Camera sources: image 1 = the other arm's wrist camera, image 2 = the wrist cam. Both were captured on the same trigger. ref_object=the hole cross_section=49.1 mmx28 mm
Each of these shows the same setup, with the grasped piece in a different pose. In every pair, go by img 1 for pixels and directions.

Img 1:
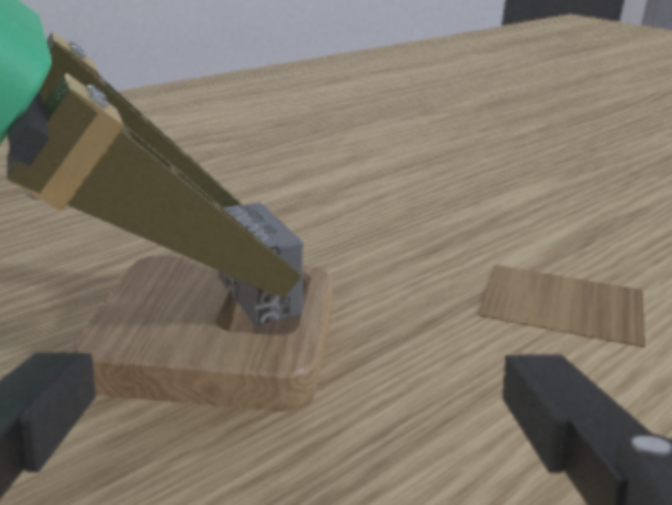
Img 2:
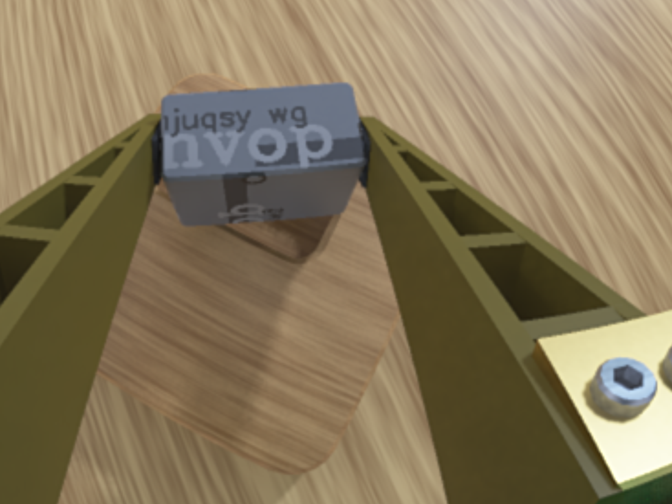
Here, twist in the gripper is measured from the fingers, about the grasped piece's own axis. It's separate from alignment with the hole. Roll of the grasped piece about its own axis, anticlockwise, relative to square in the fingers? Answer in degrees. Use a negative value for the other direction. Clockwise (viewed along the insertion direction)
+6
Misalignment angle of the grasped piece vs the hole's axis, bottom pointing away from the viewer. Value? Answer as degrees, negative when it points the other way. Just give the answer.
0
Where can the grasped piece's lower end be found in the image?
(258, 295)
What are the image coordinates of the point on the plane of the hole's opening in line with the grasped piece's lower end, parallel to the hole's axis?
(259, 304)

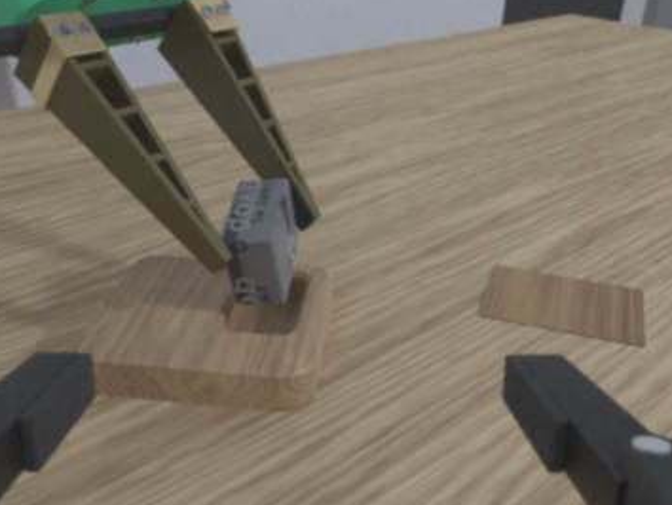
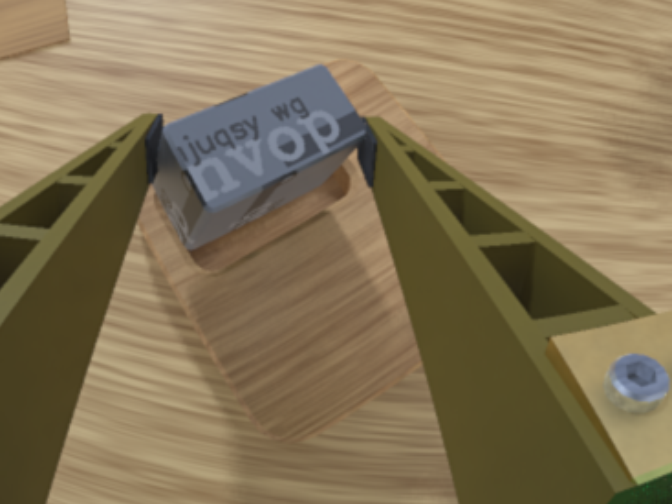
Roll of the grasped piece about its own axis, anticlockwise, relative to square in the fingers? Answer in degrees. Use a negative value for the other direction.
+32
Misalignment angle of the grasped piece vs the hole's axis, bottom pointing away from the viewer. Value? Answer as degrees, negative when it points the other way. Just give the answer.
+11
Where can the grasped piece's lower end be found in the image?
(268, 271)
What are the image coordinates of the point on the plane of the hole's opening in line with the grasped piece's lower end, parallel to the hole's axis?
(268, 292)

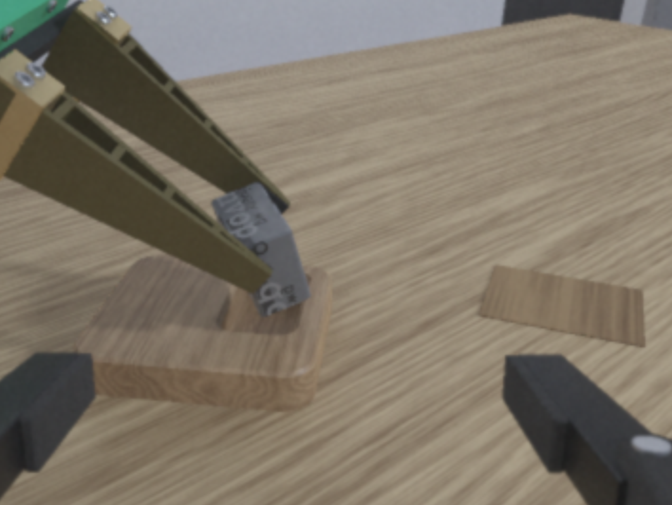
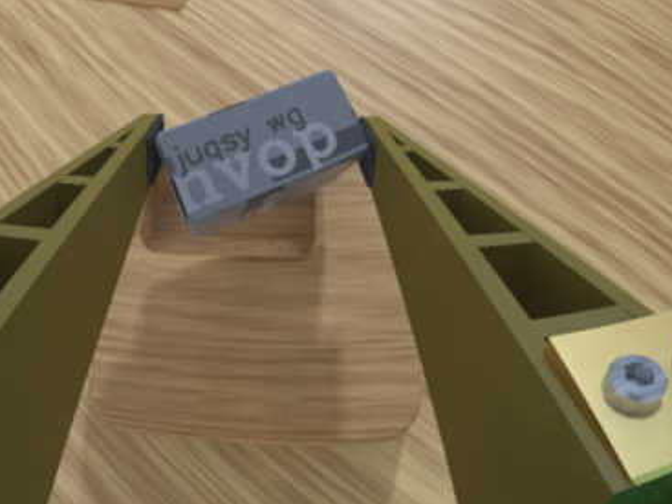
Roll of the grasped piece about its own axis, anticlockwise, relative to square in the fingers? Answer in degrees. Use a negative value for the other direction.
+25
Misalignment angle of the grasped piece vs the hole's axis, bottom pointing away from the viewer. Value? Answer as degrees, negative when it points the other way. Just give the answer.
+8
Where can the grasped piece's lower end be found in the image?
(270, 280)
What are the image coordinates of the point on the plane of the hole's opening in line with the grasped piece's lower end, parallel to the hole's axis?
(271, 309)

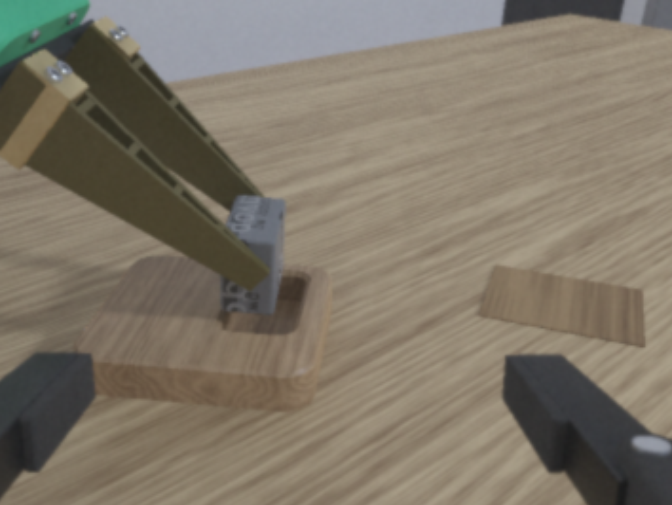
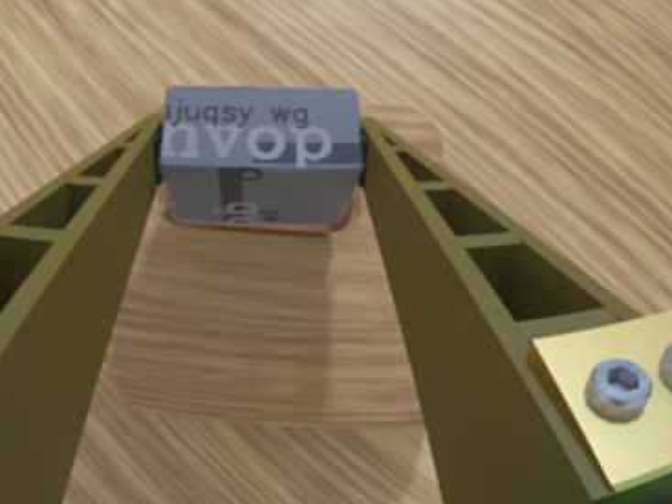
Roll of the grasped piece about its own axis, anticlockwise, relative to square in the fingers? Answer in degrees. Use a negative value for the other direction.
0
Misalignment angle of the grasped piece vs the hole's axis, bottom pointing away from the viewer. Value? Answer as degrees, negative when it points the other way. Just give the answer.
+1
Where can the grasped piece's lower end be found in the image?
(253, 287)
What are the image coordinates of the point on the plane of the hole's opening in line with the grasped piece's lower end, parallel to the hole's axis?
(254, 297)
